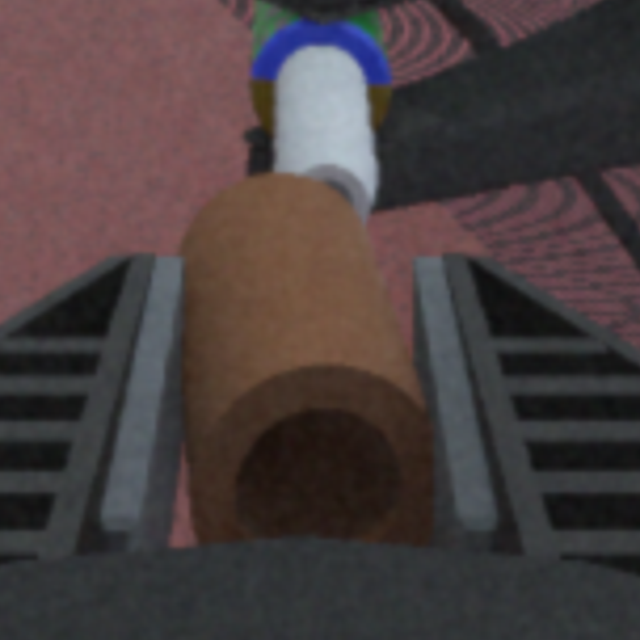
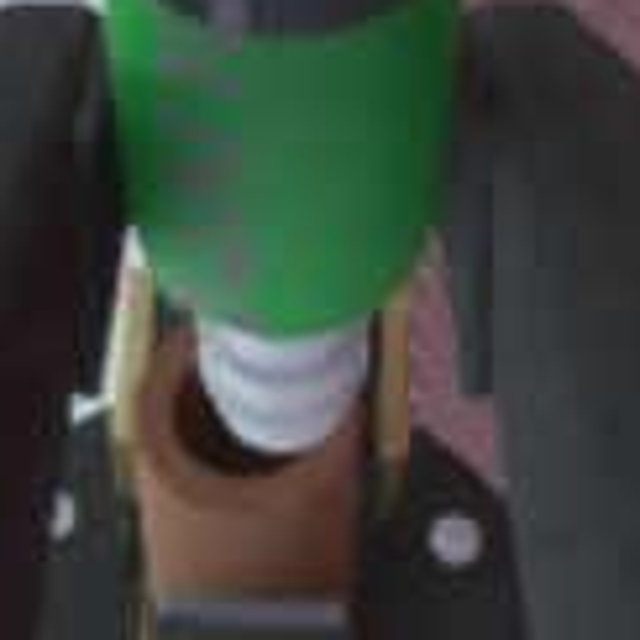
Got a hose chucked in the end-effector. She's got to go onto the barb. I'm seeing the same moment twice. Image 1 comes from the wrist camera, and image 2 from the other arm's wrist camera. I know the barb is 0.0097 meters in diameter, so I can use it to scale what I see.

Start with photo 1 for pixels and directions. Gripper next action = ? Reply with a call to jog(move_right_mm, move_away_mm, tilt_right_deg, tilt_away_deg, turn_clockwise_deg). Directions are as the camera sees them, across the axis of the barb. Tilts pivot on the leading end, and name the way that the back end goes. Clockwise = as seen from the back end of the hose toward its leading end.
jog(4.5, 2.8, -7, -1, 0)
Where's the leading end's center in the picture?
[274, 268]
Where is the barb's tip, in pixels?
[327, 206]
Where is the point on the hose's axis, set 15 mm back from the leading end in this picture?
[297, 386]
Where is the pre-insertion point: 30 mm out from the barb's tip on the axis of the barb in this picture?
[339, 417]
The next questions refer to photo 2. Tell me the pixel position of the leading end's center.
[245, 410]
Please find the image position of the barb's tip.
[283, 390]
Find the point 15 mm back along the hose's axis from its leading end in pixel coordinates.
[248, 506]
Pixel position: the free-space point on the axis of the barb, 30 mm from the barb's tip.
[283, 542]
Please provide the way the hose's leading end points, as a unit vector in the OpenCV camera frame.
[0.00, -0.60, -0.80]
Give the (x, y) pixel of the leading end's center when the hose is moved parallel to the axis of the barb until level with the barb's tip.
[241, 318]
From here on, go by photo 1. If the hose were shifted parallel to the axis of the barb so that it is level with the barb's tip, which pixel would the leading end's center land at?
[276, 175]
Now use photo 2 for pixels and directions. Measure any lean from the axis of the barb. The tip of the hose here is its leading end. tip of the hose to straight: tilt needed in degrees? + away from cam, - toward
-7°
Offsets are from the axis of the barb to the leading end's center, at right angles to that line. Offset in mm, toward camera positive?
-4.7 mm
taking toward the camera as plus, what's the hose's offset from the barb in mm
-4.7 mm
